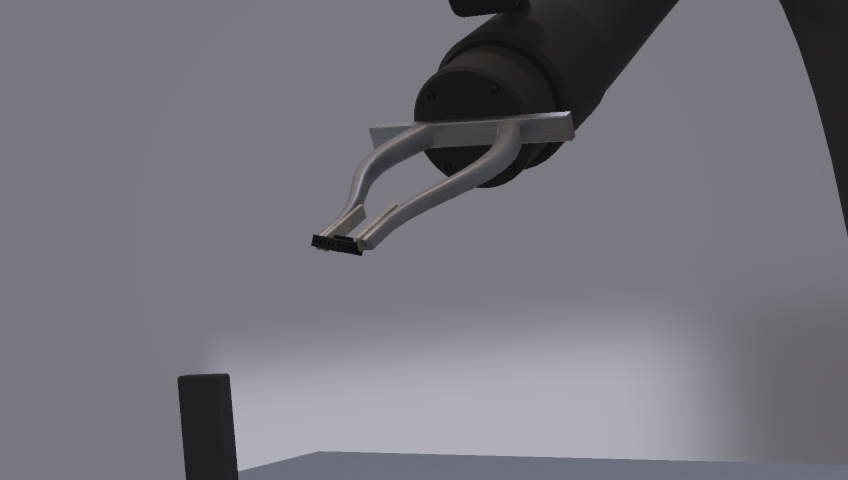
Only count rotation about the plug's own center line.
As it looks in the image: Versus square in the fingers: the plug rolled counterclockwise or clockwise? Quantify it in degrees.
Clockwise, 10 degrees
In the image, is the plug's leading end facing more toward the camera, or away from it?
Toward
